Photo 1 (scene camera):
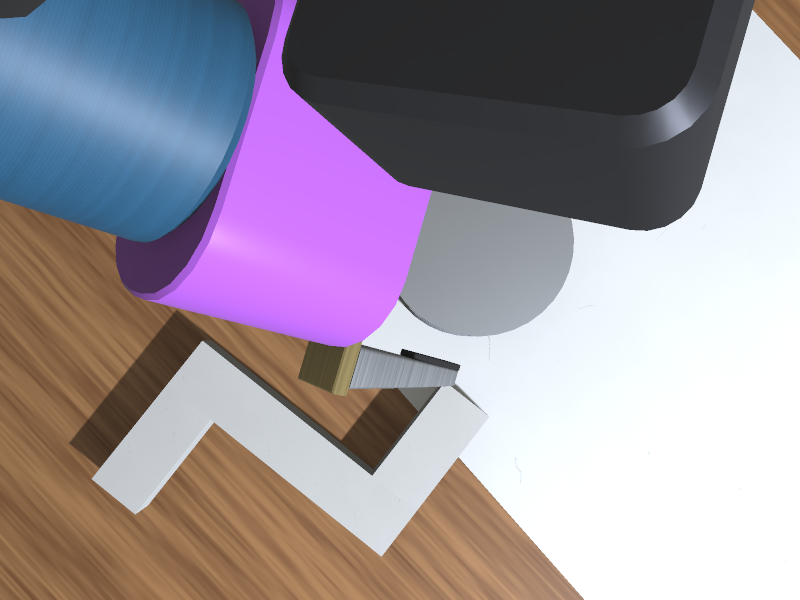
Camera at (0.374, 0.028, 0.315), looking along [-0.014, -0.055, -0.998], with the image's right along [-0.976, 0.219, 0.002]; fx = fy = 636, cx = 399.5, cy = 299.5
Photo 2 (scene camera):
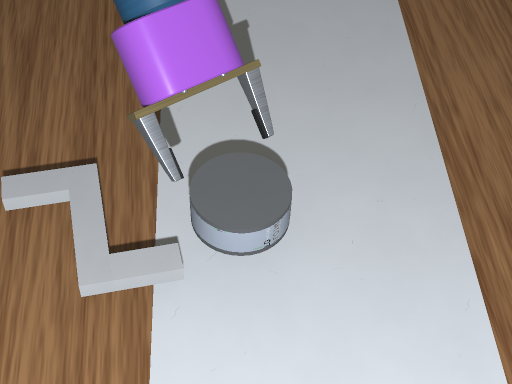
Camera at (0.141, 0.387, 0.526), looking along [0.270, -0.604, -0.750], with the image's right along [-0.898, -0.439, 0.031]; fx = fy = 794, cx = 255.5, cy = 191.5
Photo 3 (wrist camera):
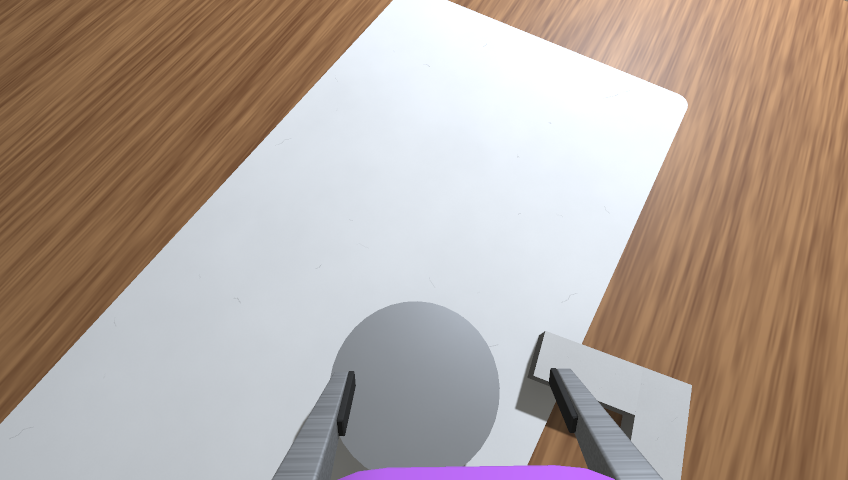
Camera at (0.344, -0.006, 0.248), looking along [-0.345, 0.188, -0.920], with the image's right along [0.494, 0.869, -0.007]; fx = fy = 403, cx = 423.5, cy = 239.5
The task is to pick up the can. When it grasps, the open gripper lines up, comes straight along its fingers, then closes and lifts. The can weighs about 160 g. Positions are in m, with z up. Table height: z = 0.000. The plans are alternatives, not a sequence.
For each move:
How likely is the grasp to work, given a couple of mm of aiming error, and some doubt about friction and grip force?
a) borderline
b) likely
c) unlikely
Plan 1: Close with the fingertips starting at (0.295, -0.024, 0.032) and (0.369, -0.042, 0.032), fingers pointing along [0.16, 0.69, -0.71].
c
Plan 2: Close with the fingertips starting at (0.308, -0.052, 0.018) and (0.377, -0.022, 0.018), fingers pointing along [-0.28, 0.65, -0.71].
c
